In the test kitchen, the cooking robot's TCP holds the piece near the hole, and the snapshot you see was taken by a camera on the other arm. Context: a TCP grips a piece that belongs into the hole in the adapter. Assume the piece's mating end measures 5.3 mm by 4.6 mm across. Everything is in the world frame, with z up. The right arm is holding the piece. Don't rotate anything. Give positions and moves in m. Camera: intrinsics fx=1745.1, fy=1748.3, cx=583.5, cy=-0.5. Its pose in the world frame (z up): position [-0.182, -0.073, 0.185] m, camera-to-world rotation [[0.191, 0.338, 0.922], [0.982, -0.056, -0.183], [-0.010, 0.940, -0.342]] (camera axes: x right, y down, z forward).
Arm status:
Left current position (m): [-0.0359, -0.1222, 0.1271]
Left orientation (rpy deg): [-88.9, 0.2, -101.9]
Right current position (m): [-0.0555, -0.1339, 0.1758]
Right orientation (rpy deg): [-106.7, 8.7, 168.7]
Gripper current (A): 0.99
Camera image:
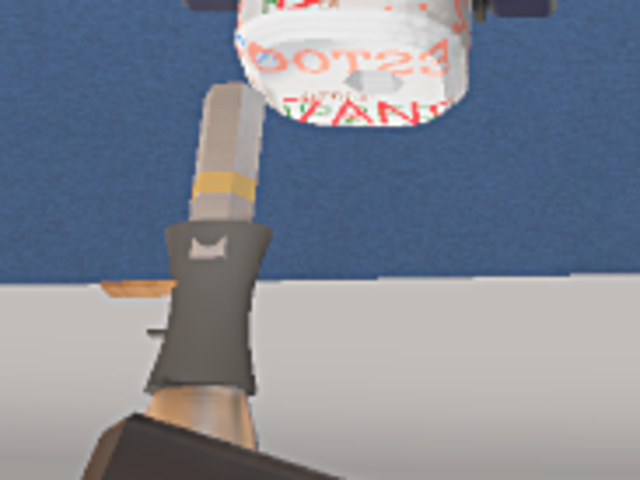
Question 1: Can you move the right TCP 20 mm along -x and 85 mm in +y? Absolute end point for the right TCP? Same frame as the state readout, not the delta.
[-0.0755, -0.0489, 0.1758]
